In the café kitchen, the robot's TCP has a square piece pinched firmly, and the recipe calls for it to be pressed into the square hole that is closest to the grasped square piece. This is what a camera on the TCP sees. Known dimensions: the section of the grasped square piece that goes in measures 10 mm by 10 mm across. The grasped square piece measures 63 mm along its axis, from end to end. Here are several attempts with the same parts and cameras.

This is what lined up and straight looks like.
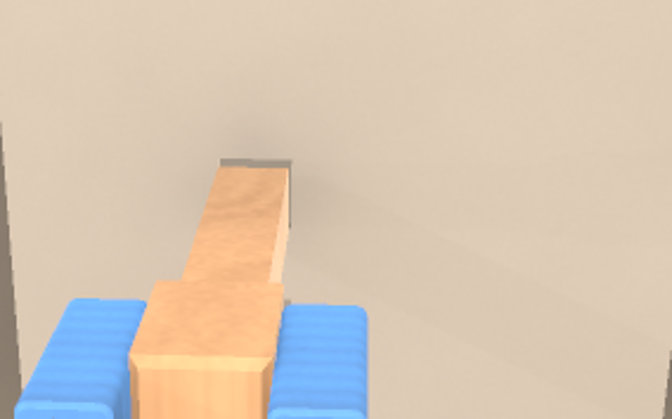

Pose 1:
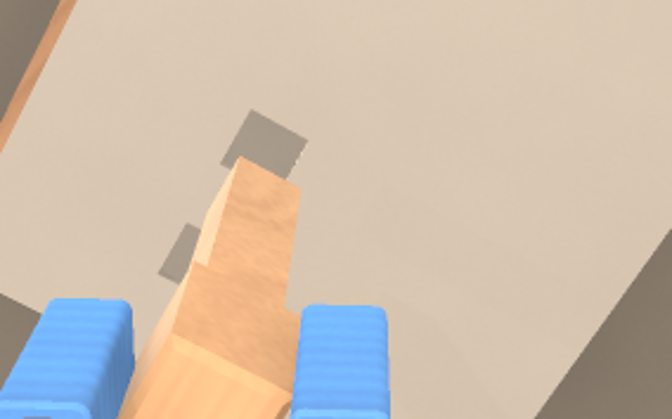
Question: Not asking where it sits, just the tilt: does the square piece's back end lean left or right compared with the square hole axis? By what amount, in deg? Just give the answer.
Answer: Left, 0.1°
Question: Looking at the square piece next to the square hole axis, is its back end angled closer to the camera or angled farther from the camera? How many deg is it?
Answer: 0.0°
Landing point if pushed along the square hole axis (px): [265, 153]

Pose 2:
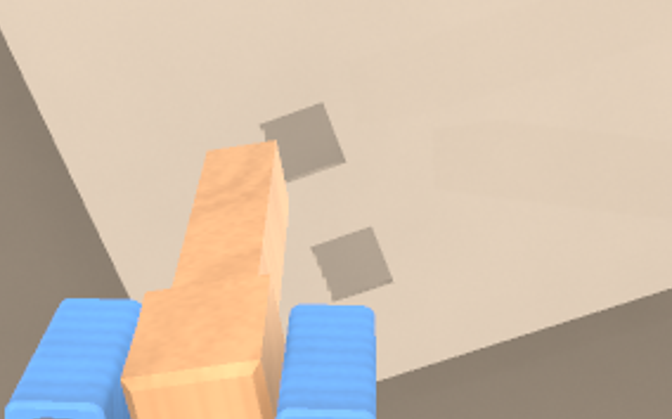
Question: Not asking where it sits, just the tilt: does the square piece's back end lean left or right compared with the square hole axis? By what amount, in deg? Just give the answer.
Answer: Right, 1.2°
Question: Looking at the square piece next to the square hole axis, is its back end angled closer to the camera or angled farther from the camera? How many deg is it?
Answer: Farther, 3.0°
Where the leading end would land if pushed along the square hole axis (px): [258, 135]

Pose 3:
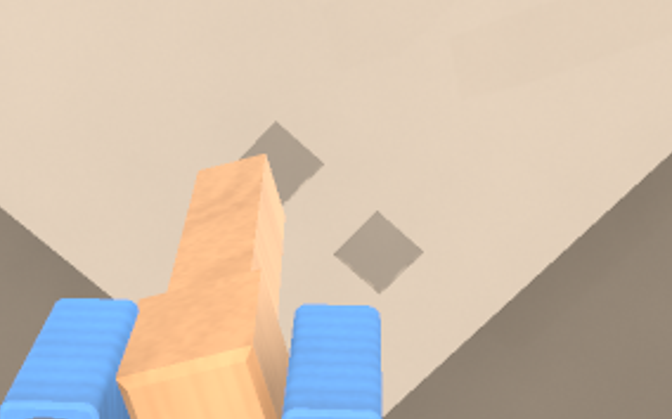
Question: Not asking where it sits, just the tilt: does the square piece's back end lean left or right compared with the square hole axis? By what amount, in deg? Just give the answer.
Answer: Right, 2.1°
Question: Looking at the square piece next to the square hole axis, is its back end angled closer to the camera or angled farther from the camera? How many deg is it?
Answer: Farther, 0.8°
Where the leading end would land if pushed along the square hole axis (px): [254, 145]
